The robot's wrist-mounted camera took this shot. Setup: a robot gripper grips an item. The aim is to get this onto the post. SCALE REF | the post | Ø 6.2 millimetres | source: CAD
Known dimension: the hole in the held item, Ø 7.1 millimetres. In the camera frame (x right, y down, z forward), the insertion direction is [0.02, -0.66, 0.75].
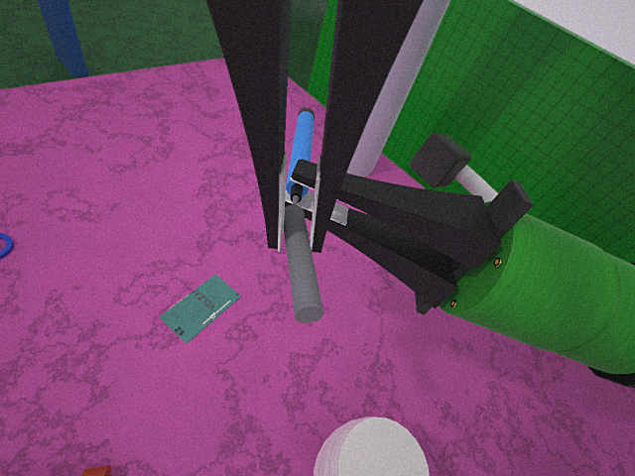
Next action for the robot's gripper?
Swing the item's tail end 11 degrees left, pivoting on its leading end. Move the item 3.8 mm farther from the camera. Then slide it straight on.

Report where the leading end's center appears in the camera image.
(292, 213)

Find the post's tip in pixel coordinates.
(294, 204)

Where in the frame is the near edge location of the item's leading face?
(293, 204)

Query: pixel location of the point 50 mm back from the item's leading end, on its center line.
(308, 307)

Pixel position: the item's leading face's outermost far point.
(291, 221)

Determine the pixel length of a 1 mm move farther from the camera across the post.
1.7

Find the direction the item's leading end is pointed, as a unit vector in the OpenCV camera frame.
[-0.16, -0.70, 0.70]

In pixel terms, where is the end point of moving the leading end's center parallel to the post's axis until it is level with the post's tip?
(294, 198)

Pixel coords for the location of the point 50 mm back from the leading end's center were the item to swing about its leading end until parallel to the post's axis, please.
(280, 304)
